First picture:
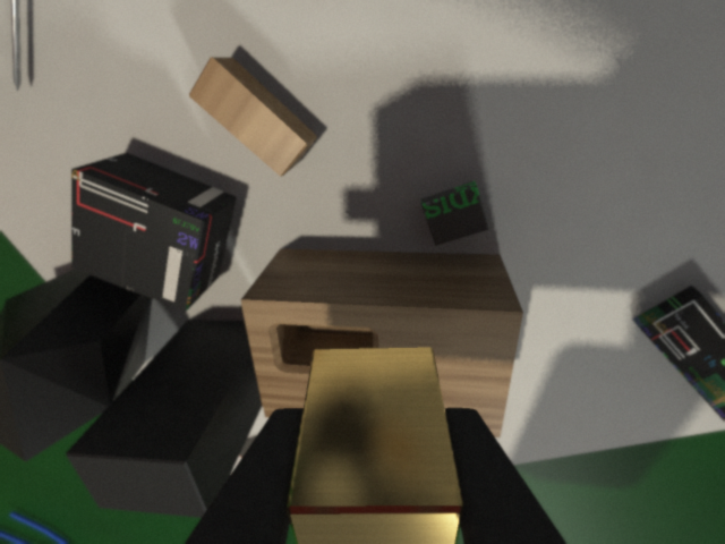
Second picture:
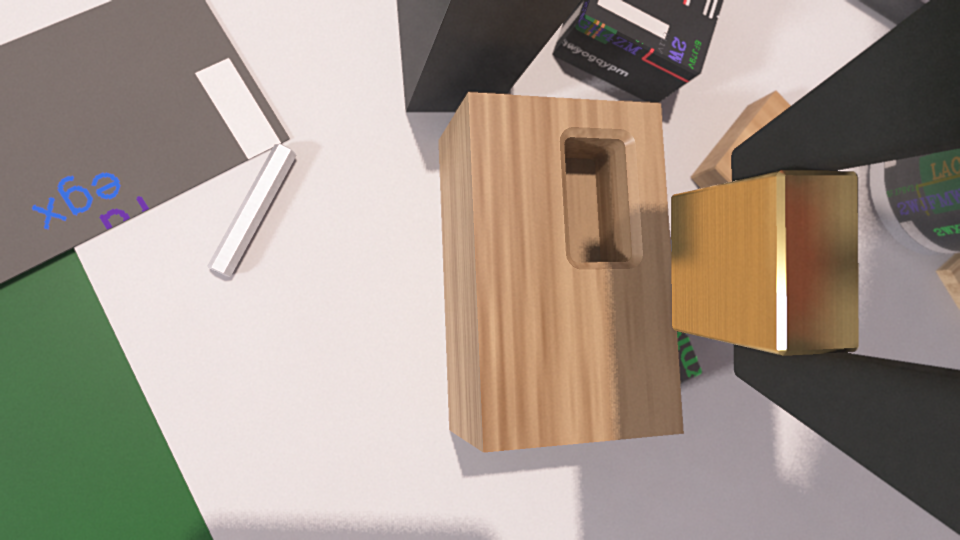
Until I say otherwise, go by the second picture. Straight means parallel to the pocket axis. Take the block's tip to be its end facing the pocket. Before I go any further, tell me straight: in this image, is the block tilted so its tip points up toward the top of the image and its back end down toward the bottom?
Yes
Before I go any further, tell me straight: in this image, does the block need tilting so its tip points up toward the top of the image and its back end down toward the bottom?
No
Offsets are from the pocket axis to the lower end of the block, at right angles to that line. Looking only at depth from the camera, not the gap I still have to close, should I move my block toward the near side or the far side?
Toward the near side.
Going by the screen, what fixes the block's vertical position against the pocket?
Bring it higher
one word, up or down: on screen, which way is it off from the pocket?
down
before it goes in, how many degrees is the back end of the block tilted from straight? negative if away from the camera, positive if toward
+7°
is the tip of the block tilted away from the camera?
yes
